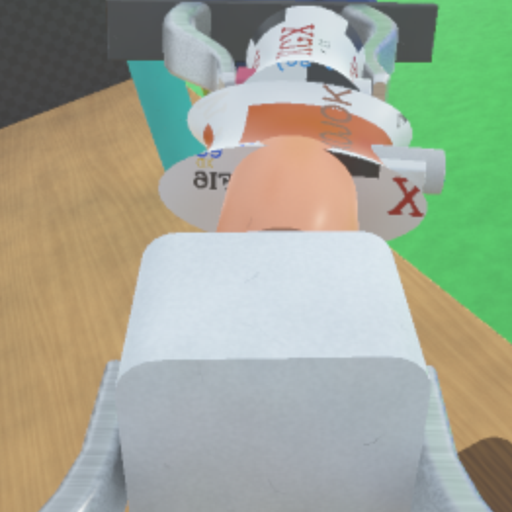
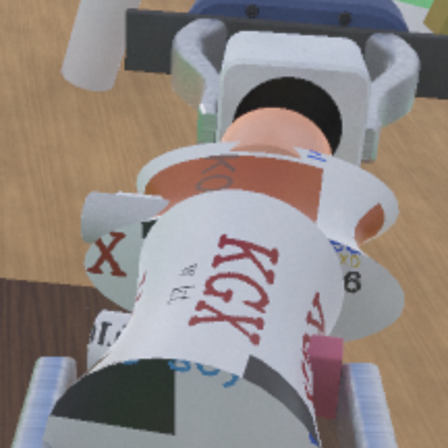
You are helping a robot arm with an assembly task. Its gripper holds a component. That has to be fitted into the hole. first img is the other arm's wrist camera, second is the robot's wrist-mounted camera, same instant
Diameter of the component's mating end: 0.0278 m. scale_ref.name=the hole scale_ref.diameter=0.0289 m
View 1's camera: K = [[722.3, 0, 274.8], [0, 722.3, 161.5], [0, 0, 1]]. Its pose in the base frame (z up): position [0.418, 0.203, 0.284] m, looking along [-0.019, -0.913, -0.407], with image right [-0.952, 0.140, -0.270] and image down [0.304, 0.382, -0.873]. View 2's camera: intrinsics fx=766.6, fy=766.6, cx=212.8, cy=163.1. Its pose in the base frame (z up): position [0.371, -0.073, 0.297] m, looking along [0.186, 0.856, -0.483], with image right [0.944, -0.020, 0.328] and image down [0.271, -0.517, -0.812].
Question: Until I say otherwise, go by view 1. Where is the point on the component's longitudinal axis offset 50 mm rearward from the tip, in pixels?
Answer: (297, 147)
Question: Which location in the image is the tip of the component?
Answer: (283, 275)
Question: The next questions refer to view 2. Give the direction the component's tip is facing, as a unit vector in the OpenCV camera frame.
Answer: [0.19, -0.40, 0.90]
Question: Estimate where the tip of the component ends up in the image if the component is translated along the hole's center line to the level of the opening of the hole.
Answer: (277, 132)
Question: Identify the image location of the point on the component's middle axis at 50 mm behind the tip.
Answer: (247, 253)
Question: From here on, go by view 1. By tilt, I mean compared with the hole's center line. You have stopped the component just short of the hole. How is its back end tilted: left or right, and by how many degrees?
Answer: Right, 6°
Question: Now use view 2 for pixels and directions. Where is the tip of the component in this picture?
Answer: (277, 151)
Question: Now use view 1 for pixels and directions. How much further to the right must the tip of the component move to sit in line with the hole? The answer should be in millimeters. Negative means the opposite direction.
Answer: -2.3
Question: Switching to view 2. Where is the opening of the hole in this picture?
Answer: (286, 129)
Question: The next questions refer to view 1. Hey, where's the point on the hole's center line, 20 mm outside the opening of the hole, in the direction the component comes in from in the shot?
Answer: (269, 247)
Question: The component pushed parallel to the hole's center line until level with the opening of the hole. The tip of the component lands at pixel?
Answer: (287, 323)
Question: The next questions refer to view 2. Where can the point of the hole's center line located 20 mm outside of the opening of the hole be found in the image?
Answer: (287, 160)
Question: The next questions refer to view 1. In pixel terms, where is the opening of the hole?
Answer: (272, 318)
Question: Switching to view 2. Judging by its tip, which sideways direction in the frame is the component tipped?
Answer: Right
